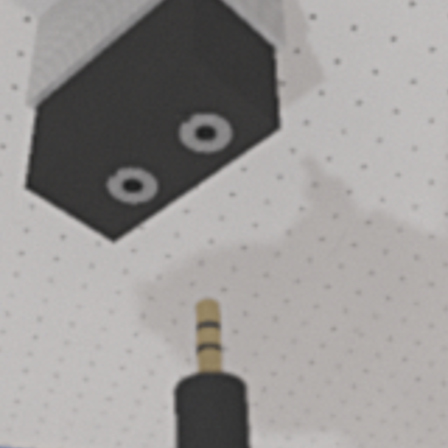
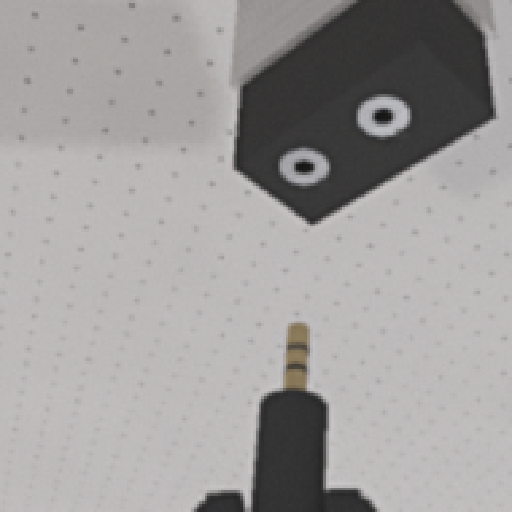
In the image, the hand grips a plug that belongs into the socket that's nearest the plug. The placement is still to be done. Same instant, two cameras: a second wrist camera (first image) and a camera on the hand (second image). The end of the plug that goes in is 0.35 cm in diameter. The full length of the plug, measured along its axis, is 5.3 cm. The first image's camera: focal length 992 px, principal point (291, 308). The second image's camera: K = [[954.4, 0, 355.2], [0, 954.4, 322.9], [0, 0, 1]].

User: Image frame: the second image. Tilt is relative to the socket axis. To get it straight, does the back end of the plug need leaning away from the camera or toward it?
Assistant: Away from the camera
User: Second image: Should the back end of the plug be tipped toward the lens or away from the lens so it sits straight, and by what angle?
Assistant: Away from the lens, 2°
